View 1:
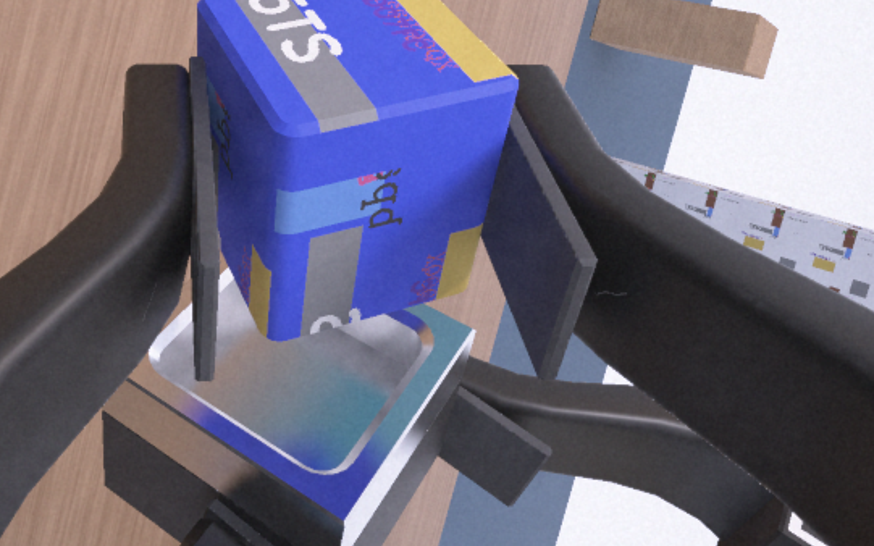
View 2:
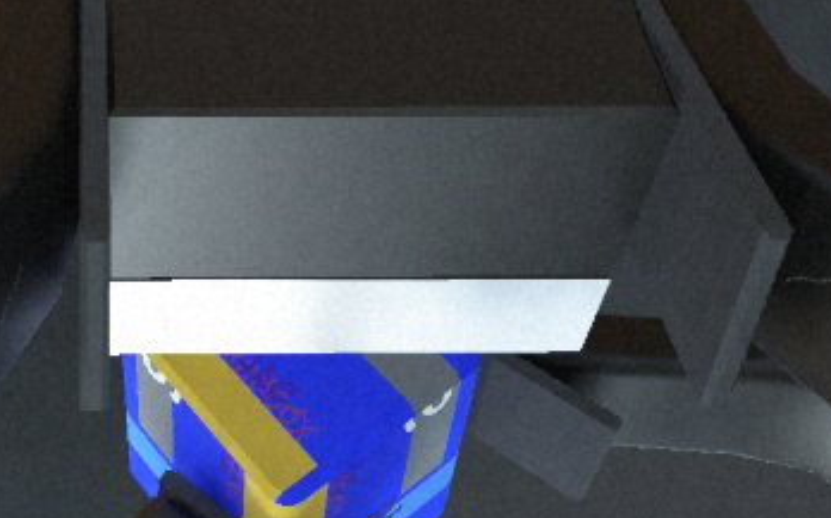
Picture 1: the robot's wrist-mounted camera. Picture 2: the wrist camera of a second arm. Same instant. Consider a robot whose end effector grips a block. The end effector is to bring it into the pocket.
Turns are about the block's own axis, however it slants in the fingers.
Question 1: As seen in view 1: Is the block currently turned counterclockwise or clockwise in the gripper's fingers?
counterclockwise
